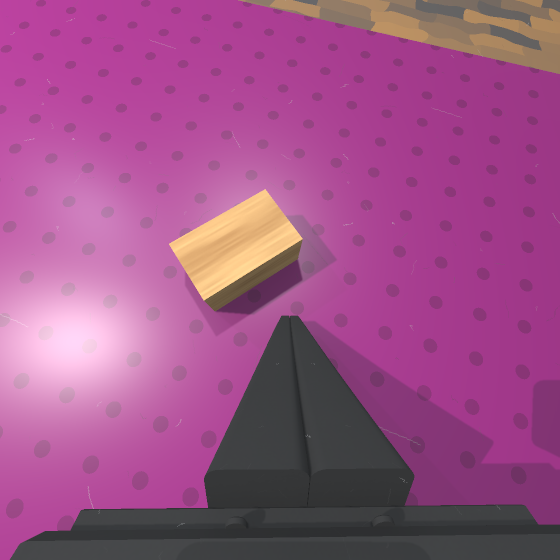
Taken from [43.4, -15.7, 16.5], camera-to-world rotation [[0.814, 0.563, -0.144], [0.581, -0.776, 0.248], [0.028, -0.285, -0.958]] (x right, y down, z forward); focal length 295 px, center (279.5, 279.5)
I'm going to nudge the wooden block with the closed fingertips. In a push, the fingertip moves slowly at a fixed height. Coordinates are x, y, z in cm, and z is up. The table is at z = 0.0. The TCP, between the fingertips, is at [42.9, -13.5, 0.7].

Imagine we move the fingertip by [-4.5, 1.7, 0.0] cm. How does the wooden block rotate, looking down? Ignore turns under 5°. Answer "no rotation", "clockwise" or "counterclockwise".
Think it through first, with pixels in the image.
The push goes from [289, 327] to [240, 257].
In the image, it goes mostly up.
The center of mass is at [239, 252]. Projected to the push's height, it's at [240, 257].
The push's line passes through the center of mass.
Pushing up, through the center of mass, slides it with almost no turn.
Answer: no rotation
